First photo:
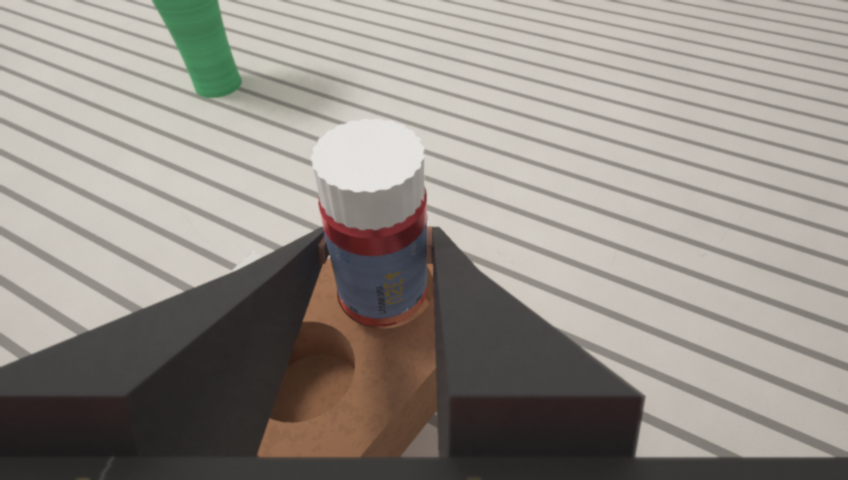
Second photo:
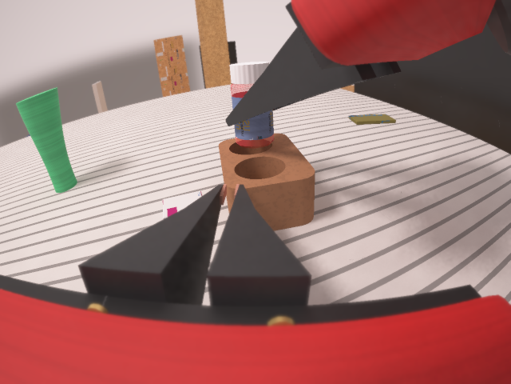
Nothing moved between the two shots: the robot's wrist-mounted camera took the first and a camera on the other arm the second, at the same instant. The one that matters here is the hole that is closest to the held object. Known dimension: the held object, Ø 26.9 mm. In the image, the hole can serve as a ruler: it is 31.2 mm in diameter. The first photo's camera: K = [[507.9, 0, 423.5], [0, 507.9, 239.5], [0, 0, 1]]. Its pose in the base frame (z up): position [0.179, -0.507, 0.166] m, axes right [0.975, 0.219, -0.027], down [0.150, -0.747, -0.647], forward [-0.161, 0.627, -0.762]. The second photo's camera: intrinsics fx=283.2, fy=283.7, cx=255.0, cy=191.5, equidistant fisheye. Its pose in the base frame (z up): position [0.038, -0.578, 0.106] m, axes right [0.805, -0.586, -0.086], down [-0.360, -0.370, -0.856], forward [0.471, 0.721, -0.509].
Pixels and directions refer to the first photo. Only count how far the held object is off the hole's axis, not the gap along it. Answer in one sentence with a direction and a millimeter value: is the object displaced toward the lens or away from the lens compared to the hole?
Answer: It is displaced 4.8 mm toward the lens.

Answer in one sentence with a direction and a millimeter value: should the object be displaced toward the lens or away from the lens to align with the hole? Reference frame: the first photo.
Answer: It should be displaced 4.8 mm away from the lens.

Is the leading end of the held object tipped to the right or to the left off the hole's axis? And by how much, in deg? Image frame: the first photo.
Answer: Left, 1°

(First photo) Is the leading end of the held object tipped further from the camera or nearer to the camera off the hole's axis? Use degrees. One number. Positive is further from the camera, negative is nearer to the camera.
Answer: 0
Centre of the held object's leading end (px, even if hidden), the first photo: (383, 292)
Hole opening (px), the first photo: (385, 286)
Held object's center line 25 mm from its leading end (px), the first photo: (377, 239)
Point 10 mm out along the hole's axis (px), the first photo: (382, 267)
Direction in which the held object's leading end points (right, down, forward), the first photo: [0.00, 0.65, 0.76]
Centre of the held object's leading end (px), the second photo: (255, 142)
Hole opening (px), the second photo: (250, 146)
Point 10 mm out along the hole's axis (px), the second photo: (249, 133)
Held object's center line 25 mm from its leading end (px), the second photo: (252, 107)
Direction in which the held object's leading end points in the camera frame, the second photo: [0.07, 0.87, 0.49]
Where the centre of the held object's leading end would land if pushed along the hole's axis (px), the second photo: (255, 147)
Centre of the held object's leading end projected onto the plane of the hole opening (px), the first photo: (384, 298)

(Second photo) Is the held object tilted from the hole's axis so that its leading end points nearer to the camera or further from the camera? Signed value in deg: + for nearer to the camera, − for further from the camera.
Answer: 1

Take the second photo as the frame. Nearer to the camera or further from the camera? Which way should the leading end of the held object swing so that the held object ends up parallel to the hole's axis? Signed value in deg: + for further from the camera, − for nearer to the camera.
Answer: 1

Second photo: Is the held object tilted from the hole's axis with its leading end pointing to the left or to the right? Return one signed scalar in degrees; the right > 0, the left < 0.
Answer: -1

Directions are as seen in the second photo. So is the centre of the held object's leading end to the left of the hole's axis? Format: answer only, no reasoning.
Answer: No
